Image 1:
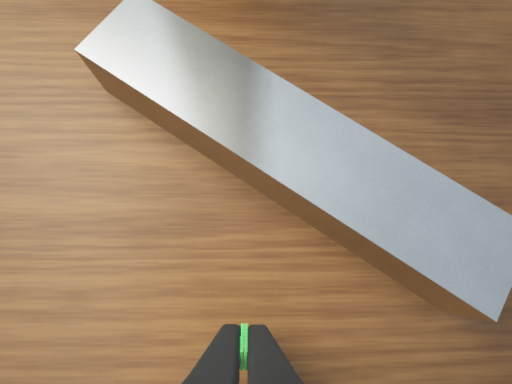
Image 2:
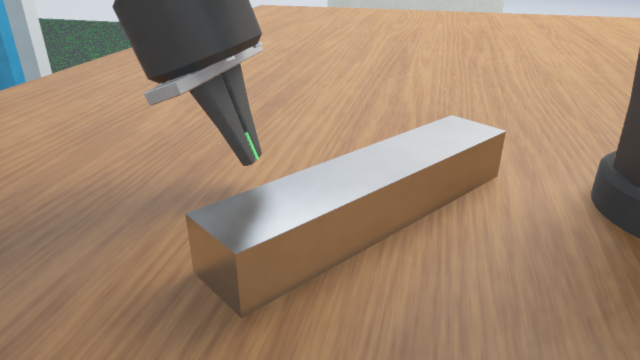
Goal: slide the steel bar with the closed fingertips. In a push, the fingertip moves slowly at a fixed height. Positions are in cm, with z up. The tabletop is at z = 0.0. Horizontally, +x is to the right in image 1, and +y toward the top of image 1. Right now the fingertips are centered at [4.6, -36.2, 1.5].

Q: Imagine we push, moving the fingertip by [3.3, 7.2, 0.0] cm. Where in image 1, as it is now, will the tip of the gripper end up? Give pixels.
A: [327, 140]

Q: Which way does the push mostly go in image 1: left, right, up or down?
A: up

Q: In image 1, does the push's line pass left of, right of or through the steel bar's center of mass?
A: Right of it

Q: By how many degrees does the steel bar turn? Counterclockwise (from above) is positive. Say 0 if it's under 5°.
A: 20

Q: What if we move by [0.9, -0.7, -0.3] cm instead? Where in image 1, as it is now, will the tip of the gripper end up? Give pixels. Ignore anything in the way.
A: [269, 353]
